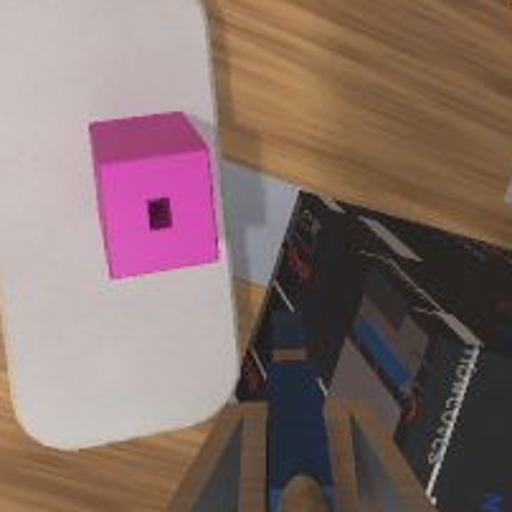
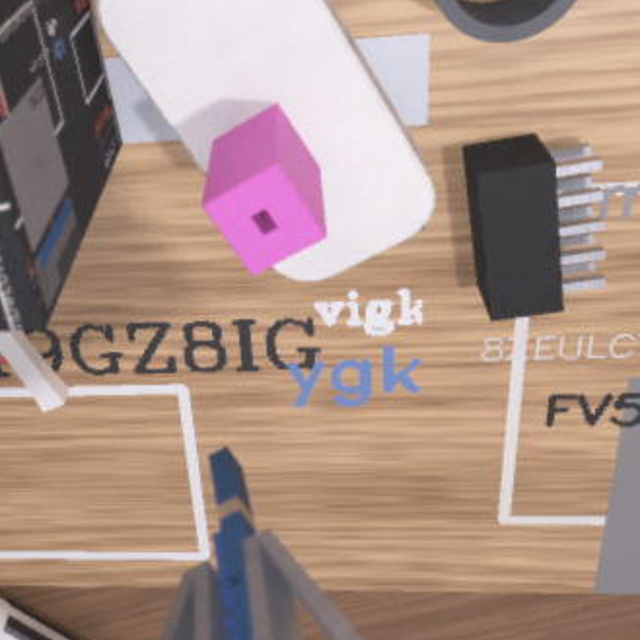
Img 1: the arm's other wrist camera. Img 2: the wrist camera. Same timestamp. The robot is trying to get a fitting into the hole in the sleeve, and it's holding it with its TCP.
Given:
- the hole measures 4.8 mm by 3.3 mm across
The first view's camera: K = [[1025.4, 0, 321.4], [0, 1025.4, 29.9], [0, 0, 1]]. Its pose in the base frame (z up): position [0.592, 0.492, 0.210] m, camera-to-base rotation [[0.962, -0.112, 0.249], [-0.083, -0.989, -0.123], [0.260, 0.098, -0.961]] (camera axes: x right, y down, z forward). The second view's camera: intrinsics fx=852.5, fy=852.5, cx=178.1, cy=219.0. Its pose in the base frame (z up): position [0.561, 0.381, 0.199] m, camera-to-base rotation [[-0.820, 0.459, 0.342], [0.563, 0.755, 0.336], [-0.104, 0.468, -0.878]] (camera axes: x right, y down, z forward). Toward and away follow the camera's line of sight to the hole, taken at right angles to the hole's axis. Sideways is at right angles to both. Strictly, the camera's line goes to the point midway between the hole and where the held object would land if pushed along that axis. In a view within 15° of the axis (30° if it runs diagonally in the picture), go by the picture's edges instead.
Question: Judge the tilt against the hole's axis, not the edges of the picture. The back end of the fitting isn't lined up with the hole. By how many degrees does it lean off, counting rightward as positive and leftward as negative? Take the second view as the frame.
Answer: +10°
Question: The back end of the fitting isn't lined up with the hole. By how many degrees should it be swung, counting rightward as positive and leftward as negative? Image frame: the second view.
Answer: -10°
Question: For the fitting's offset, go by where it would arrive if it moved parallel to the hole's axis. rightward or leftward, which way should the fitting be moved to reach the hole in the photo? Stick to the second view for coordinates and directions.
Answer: rightward
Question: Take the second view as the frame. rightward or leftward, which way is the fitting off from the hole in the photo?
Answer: leftward
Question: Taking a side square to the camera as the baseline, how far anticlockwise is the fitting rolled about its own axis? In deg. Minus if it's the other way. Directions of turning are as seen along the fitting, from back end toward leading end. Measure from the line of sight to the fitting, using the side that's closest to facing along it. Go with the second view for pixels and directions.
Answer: 21
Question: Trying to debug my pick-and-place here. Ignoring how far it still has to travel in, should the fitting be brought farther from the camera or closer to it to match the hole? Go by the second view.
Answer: Closer
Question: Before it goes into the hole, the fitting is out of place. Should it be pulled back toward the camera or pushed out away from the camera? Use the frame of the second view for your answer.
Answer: Pulled back
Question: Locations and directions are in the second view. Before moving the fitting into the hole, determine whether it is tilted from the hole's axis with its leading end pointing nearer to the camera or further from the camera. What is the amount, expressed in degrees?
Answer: 5° further
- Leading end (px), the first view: [286, 331]
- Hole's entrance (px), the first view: [159, 213]
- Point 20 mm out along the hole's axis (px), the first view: [175, 253]
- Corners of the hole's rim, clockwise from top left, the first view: [147, 200], [169, 197], [172, 227], [150, 230]
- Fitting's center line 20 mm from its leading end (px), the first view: [293, 423]
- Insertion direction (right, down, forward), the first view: [-0.26, -0.10, 0.96]
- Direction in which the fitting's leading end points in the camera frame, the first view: [-0.06, -0.09, 0.99]
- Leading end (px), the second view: [225, 460]
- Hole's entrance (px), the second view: [264, 222]
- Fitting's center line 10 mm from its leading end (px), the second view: [235, 511]
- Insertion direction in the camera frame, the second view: [0.10, -0.47, 0.88]
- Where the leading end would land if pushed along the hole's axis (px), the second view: [241, 249]
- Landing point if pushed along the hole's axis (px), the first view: [202, 189]
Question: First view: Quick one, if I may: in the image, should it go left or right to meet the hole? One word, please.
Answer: left
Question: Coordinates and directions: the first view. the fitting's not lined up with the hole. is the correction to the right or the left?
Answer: to the left
